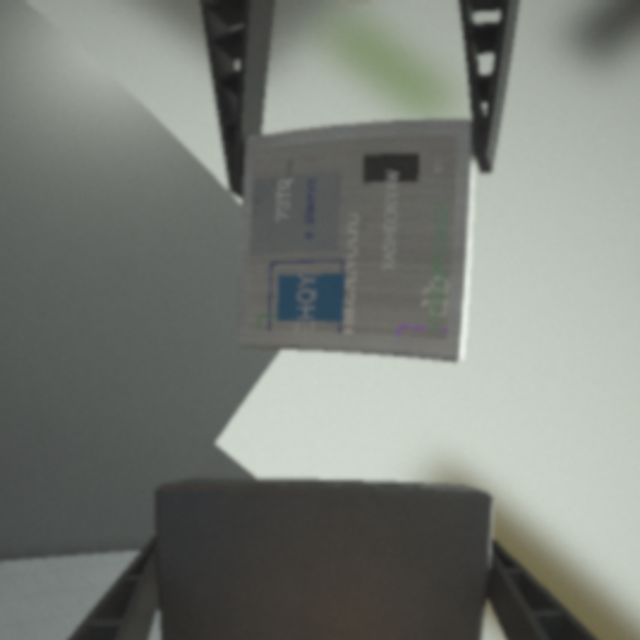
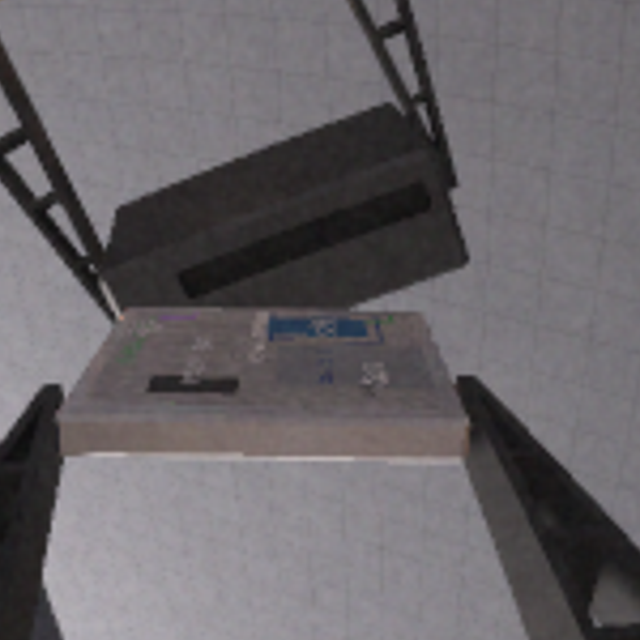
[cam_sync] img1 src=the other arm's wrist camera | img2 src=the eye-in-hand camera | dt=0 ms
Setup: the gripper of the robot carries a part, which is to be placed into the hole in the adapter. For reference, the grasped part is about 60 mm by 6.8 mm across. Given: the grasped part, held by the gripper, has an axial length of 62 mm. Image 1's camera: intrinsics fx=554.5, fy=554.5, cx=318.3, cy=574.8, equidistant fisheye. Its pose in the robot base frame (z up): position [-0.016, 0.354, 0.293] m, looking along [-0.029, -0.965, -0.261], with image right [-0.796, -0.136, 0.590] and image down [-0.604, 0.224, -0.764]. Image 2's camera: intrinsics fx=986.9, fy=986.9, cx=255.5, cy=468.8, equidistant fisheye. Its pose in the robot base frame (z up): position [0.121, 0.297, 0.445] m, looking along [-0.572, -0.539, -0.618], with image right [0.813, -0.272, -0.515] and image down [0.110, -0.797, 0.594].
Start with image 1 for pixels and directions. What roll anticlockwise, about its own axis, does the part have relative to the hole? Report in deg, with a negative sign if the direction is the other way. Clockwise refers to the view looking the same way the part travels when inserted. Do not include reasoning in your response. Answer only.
-21
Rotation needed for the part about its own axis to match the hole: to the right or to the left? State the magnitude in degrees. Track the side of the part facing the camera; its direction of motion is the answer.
Right, 21 degrees
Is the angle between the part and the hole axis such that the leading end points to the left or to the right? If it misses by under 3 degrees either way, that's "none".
none
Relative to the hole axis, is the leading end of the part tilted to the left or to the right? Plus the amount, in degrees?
Left, 1 degree
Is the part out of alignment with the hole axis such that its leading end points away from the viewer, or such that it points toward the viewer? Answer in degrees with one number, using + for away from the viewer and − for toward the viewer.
11
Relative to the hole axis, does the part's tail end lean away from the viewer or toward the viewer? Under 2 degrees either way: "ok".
Toward
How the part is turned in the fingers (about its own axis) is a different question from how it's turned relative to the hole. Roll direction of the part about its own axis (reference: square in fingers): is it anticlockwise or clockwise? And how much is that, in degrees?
0 degrees
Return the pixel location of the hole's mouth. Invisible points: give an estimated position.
(298, 482)
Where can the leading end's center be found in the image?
(343, 352)
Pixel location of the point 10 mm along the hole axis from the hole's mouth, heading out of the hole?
(299, 443)
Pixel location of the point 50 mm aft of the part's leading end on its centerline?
(353, 166)
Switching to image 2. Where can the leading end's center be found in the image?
(273, 323)
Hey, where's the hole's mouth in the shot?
(304, 239)
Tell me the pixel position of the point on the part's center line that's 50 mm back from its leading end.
(263, 411)
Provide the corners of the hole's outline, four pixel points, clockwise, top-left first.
(175, 273), (424, 179), (434, 209), (188, 301)
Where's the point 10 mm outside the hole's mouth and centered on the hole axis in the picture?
(308, 255)
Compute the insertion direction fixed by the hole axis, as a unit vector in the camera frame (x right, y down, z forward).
[-0.05, -0.55, 0.84]
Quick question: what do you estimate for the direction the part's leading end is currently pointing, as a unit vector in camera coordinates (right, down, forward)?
[0.05, -0.41, 0.91]
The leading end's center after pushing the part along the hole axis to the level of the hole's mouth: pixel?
(264, 263)
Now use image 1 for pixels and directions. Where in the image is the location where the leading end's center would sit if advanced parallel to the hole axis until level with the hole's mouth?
(340, 483)
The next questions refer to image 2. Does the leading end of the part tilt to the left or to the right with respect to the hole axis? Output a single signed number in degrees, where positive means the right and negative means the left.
3
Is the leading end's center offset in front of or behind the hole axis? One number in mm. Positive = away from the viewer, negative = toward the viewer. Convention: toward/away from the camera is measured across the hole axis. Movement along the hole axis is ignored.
3.6
